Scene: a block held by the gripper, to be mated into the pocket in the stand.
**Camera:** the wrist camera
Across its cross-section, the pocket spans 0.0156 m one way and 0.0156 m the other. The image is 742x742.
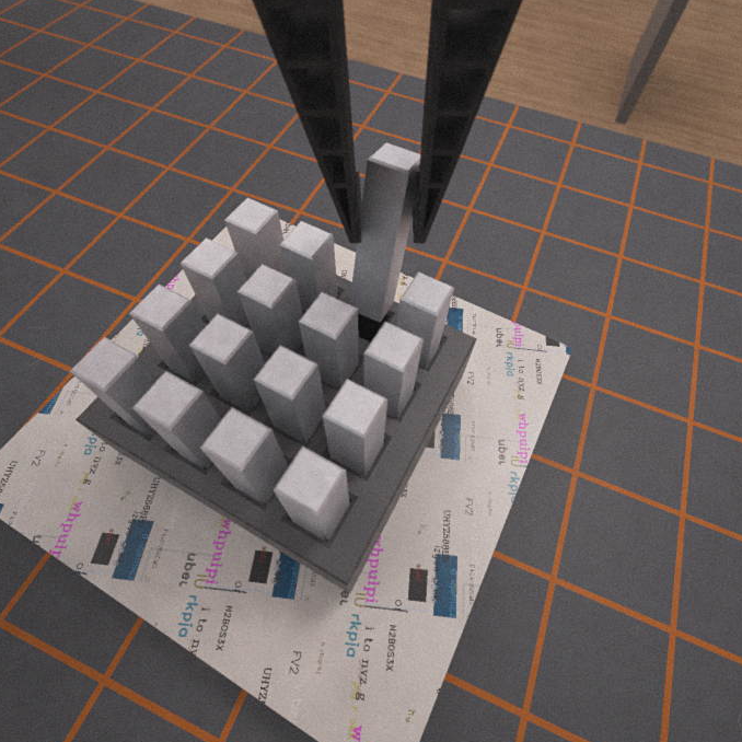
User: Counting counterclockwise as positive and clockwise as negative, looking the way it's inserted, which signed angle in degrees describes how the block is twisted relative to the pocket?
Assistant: 3°
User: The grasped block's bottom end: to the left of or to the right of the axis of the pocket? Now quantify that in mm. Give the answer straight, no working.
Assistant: right, 3 mm
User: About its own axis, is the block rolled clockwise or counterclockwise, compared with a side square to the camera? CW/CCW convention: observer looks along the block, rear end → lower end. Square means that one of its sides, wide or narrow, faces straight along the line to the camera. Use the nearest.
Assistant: clockwise
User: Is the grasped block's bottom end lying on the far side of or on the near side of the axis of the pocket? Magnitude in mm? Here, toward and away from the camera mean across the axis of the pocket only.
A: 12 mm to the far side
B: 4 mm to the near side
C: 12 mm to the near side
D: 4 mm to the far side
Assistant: D
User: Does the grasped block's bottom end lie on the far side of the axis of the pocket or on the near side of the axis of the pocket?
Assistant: far side
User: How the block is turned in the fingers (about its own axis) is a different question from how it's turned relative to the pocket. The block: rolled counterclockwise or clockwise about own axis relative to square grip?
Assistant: clockwise
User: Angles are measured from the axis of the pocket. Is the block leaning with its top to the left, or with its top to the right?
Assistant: Top to the right
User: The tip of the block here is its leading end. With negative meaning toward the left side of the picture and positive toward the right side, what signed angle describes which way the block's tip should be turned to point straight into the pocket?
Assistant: +6°
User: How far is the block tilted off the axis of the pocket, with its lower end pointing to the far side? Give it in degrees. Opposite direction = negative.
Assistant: -11
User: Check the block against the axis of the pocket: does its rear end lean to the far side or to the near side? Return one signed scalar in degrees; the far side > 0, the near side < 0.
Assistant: 11
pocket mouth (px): [365, 319]
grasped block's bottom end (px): [371, 307]
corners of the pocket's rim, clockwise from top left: [358, 299], [390, 314], [372, 341], [339, 325]
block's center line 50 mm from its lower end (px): [389, 199]
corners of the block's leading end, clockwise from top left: [364, 293], [391, 304], [378, 321], [351, 310]
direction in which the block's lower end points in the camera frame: [-0.15, 0.66, 0.74]
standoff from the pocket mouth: 3 mm
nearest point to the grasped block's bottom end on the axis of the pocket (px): [365, 315]
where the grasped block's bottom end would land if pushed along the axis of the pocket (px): [371, 311]
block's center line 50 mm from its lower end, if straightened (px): [373, 216]
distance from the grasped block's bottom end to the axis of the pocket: 5 mm
